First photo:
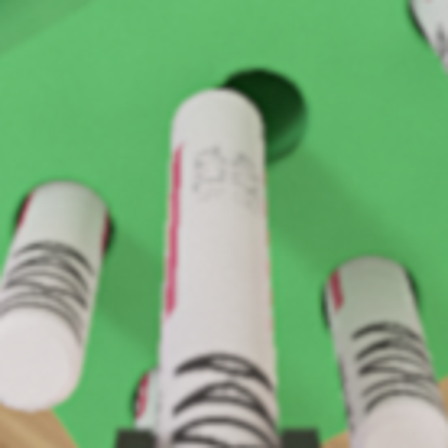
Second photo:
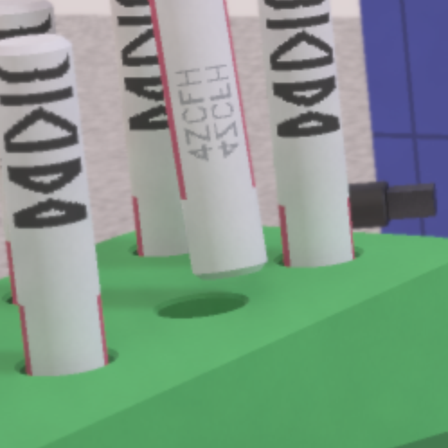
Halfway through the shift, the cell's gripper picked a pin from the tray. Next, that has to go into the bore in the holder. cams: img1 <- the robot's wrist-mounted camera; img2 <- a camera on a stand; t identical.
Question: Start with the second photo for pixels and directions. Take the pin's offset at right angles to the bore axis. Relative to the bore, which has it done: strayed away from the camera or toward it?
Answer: away
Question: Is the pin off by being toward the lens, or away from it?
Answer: Away from the lens, 1.7 mm.
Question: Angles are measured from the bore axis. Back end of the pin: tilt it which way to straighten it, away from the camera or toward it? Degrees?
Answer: Toward the camera, 8.3°
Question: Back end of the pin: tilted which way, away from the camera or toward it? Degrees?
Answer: Away from the camera, 8.3°
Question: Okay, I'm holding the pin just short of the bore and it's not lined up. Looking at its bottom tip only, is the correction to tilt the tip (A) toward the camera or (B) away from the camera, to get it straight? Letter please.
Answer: B
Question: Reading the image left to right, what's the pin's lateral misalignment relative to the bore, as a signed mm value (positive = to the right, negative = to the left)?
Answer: +4.4 mm
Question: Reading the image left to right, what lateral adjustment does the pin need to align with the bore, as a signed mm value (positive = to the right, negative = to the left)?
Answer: -4.4 mm
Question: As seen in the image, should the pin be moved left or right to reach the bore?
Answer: Left
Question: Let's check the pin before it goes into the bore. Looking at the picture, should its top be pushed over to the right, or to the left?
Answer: Right
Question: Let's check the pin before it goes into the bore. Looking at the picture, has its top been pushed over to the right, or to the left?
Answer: Left
